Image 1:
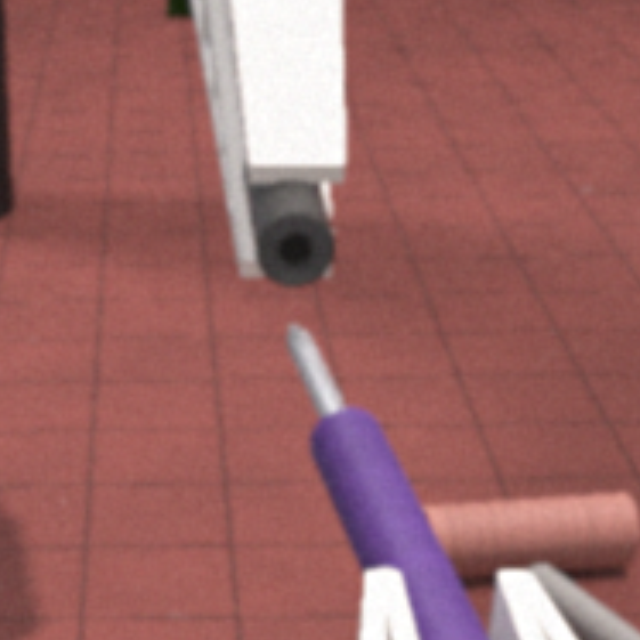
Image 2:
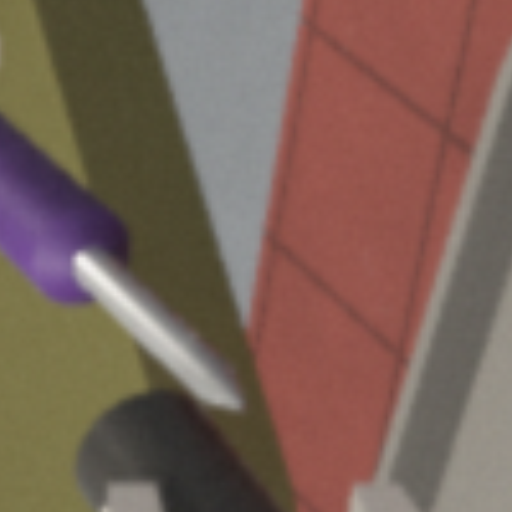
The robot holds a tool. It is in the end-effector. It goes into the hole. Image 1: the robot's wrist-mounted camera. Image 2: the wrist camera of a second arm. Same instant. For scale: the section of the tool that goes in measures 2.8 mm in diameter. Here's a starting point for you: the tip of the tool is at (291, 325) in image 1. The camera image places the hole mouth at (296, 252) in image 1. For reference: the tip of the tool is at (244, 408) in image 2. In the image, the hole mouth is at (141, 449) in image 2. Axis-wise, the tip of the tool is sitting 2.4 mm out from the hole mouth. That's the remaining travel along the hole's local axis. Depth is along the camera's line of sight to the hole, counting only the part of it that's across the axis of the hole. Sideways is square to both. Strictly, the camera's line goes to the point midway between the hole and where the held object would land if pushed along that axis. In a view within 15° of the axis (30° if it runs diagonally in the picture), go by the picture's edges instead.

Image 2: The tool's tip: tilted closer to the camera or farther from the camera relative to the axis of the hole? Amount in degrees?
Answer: closer, 6°

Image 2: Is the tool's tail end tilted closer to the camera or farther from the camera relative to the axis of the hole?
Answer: farther

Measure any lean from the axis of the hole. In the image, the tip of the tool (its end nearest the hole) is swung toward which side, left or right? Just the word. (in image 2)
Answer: right

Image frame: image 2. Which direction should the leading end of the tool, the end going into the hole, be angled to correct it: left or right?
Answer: left

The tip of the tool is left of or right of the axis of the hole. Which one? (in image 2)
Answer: right

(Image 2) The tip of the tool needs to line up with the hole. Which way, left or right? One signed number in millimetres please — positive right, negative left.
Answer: -6
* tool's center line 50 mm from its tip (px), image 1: (407, 573)
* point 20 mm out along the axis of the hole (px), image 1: (312, 334)
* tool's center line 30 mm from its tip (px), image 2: (61, 236)
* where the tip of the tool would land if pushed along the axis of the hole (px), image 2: (260, 428)
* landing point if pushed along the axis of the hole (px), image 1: (289, 315)
